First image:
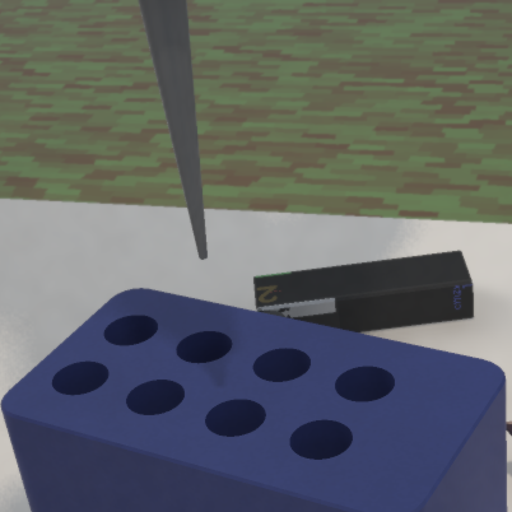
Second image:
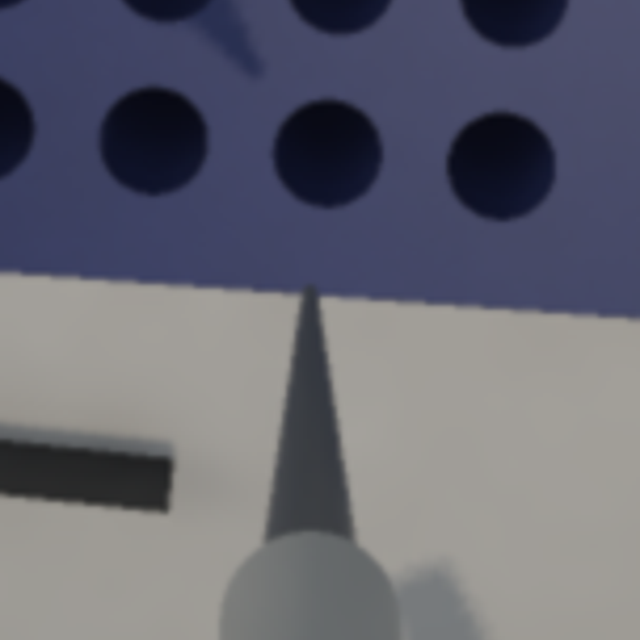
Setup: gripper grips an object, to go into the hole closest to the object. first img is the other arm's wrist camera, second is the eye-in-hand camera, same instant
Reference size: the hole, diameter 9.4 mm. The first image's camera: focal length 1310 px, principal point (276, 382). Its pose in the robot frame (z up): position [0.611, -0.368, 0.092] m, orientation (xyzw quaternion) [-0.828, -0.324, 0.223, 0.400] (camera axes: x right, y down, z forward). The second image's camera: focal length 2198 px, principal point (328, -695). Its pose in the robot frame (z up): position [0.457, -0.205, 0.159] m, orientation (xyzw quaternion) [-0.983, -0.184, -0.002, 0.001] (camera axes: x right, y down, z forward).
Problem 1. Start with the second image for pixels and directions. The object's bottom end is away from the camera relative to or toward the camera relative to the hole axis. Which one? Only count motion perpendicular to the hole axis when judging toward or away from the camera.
Toward
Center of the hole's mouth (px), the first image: (235, 417)
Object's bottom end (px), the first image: (203, 257)
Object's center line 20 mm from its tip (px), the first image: (182, 126)
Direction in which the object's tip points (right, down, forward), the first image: [0.10, 0.81, 0.58]
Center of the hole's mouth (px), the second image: (327, 153)
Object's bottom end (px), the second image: (309, 293)
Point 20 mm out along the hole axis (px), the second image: (328, 255)
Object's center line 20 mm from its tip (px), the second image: (309, 435)
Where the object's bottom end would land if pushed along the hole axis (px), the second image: (311, 146)
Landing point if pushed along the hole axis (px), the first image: (229, 413)
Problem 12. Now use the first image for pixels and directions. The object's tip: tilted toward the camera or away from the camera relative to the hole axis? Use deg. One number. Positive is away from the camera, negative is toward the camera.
0
